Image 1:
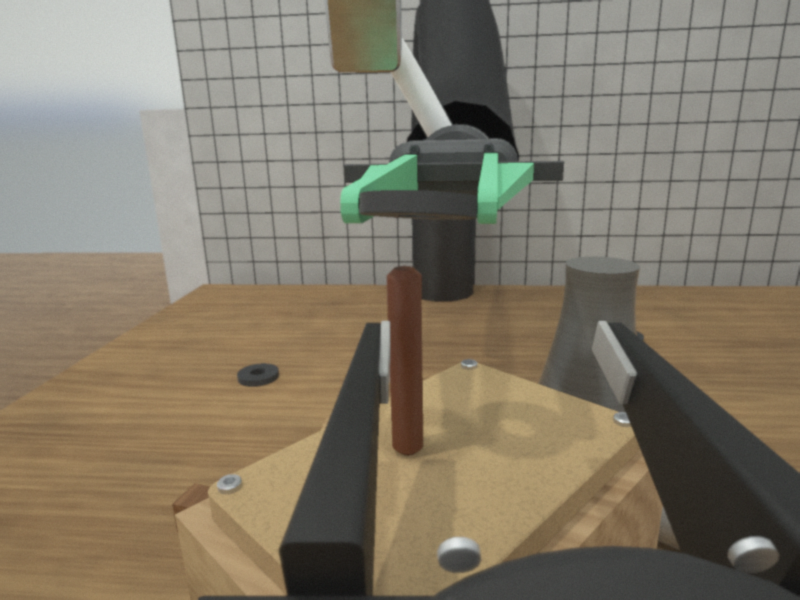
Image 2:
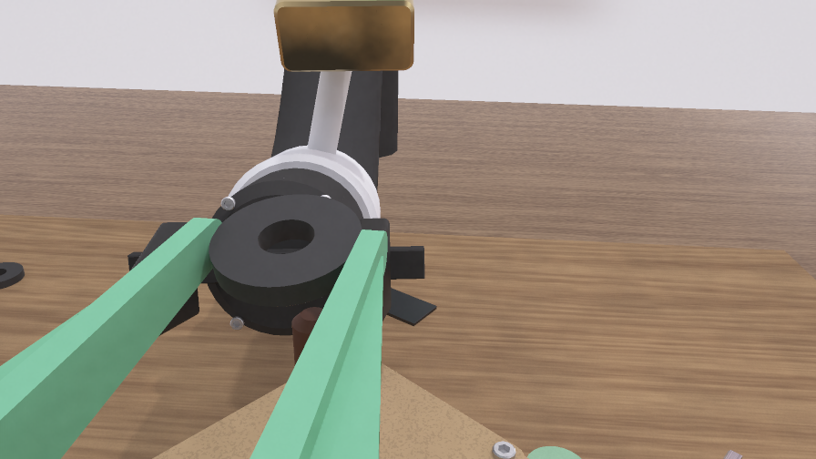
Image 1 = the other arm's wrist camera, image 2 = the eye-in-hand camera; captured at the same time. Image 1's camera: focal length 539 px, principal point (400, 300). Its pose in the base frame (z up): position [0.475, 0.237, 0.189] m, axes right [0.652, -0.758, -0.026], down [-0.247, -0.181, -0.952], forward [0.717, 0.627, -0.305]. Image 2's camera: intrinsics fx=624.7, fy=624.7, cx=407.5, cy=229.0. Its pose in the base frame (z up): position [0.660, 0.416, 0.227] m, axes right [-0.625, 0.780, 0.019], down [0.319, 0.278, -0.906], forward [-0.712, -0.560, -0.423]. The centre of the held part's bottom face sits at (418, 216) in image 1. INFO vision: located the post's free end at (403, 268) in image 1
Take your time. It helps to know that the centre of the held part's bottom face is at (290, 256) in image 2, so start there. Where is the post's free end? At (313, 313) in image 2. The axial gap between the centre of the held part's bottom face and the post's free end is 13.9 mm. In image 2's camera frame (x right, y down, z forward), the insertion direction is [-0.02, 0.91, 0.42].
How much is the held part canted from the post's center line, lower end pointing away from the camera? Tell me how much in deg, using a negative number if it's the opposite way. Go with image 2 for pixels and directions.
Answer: 11

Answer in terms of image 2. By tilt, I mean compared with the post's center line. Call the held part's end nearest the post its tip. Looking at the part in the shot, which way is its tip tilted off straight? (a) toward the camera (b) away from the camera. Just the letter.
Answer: b

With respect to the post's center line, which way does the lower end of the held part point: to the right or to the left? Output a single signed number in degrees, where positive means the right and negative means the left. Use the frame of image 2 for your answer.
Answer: 5

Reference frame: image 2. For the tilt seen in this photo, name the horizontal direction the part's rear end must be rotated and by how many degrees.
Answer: Right, 5°

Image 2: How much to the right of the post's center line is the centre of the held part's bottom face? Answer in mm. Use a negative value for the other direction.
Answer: -4.1

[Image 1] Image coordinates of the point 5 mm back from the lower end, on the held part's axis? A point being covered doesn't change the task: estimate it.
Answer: (419, 196)

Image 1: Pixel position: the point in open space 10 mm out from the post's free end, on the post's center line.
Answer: (402, 231)

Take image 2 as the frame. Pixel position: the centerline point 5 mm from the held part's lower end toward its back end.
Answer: (286, 237)

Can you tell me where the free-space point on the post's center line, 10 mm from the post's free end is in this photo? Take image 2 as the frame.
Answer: (311, 273)

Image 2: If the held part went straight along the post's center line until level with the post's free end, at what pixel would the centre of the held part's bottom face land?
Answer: (294, 313)

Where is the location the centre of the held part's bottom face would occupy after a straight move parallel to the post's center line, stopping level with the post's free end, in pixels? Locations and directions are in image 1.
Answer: (419, 268)
